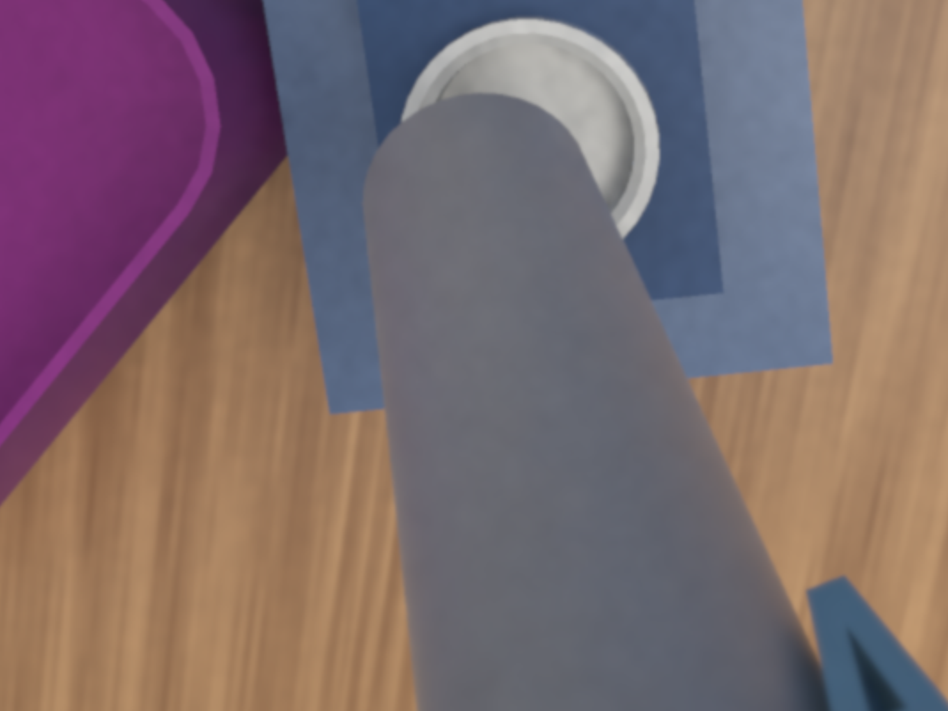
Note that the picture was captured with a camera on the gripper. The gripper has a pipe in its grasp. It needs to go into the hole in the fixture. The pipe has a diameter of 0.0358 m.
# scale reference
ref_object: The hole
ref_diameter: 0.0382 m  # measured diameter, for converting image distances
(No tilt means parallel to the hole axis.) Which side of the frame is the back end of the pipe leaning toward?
Right
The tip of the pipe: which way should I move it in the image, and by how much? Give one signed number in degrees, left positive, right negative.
-13°
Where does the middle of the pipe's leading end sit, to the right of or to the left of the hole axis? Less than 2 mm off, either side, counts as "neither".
left
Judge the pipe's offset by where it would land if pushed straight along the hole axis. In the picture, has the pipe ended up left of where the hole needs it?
Yes
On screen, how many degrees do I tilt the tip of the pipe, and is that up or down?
15°, down
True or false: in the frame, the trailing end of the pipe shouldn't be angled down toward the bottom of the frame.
True
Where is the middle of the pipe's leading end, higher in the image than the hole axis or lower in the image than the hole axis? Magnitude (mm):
lower, 2.3 mm
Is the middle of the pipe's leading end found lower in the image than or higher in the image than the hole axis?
lower
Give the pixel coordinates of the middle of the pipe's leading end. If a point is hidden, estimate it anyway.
(478, 199)
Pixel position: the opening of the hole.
(529, 150)
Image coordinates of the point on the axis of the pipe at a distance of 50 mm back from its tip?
(527, 373)
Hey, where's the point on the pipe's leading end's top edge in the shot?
(479, 92)
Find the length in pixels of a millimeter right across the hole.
5.5
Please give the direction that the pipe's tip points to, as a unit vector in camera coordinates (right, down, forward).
[-0.22, -0.43, 0.87]
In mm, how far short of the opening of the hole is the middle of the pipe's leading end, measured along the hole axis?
Hard to tell from nearly end-on: probably 19 to 45 mm. A side view would settle it.
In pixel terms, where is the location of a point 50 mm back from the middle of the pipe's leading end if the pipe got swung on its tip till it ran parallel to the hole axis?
(428, 281)
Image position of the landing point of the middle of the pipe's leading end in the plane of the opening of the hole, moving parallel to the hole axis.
(501, 162)
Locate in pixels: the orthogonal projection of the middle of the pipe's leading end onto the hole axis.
(510, 185)
